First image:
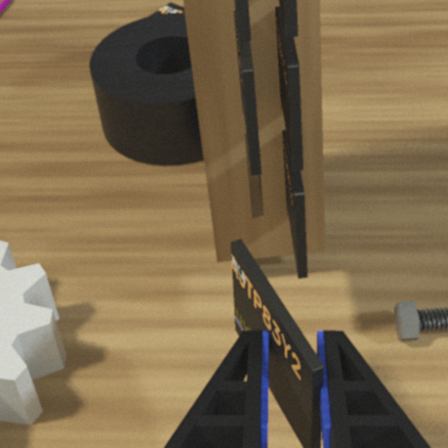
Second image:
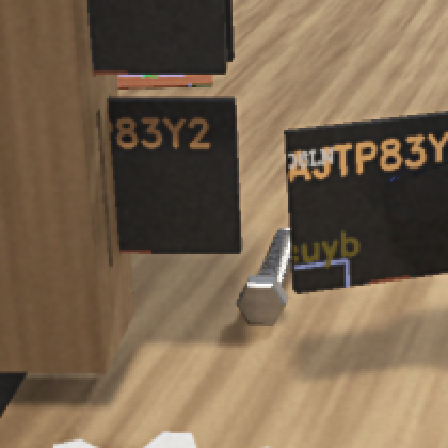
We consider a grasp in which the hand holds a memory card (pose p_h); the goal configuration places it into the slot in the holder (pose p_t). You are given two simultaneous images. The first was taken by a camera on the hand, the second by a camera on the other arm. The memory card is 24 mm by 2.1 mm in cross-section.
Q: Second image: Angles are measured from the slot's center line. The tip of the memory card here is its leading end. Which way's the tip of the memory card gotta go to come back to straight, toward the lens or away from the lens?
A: Away
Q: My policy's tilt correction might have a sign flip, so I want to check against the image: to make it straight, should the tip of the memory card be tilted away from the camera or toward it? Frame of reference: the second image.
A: The tip should be tilted away from the camera.
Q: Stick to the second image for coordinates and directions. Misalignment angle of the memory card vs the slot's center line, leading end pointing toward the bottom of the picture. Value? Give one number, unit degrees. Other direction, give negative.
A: 7
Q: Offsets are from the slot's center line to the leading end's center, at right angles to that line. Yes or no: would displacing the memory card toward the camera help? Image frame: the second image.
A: No
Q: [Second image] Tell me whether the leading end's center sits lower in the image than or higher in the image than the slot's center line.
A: lower
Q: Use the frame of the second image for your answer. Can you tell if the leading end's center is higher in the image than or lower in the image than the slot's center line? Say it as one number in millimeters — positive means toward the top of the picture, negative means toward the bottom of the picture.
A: -3.0
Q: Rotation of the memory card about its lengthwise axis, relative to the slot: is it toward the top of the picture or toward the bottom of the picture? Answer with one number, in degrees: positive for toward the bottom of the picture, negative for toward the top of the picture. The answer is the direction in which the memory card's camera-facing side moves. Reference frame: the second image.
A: -3
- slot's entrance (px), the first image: [254, 177]
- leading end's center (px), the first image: [237, 285]
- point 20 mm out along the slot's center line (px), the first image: [262, 245]
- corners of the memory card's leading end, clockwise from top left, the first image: [230, 241], [240, 237], [244, 325], [234, 329]
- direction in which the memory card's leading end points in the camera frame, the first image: [-0.44, -0.51, 0.74]
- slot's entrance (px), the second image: [105, 192]
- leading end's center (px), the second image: [290, 213]
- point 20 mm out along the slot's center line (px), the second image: [237, 193]
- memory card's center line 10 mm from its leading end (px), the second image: [355, 205]
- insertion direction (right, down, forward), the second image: [-0.99, -0.02, 0.10]
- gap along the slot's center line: 28.4 mm
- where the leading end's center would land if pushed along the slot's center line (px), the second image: [98, 212]
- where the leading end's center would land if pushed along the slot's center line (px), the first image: [229, 184]
